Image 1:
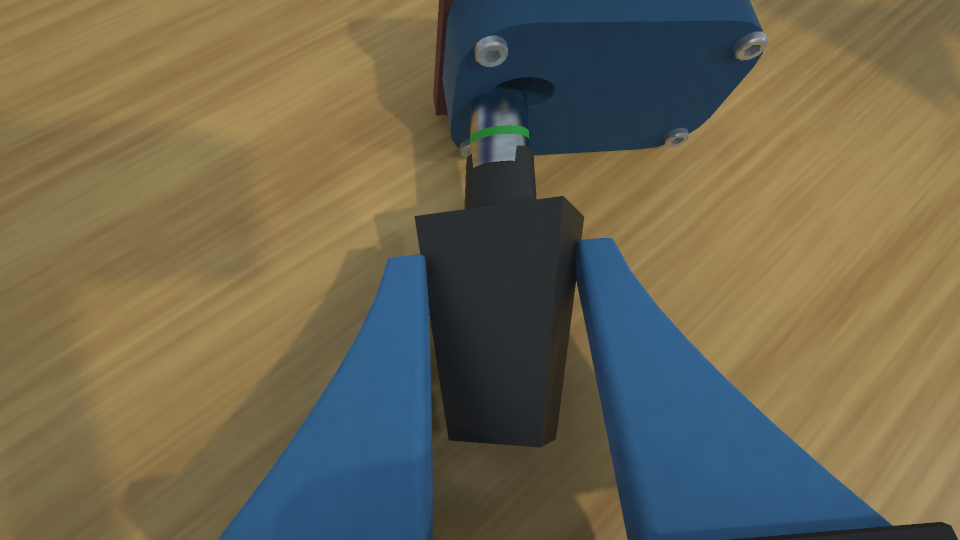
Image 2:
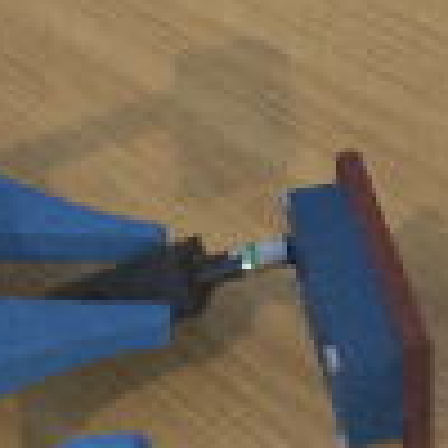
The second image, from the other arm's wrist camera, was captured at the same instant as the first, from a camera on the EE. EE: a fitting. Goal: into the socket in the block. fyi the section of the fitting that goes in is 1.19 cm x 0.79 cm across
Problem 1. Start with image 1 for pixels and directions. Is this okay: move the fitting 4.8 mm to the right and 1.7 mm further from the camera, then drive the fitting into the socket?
No. Swing the fitting's back end 10° to the right and 9° nearer to the camera, pivoting on its tip. Twist it 33° clockwise, as seen from its back end. Then make that move, and guide it straight in.
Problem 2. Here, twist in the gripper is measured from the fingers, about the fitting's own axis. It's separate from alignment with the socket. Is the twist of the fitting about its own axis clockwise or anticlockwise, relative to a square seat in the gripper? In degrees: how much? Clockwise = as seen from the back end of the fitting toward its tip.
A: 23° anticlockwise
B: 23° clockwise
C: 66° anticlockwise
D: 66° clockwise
A
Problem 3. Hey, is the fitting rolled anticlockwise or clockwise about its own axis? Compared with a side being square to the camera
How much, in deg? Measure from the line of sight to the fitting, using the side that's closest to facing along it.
anticlockwise, 23°
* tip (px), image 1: [498, 100]
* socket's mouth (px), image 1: [522, 93]
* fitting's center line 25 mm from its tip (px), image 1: [499, 223]
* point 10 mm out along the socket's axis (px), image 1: [531, 136]
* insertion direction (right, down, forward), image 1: [-0.15, -0.93, 0.33]
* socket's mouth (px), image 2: [299, 262]
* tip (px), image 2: [289, 249]
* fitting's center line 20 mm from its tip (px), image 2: [212, 270]
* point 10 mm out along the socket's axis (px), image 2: [259, 271]
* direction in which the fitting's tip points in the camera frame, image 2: [0.97, -0.24, -0.08]
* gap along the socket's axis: 1.4 mm
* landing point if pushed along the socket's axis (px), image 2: [295, 248]
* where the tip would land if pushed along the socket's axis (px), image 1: [497, 94]
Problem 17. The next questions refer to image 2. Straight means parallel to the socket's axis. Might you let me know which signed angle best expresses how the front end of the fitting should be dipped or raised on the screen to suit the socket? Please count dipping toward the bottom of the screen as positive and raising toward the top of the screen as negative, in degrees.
+4°
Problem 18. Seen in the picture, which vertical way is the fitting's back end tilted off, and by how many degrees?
Down, 4°
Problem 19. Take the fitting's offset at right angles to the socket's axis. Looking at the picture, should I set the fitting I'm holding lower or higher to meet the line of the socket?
lower
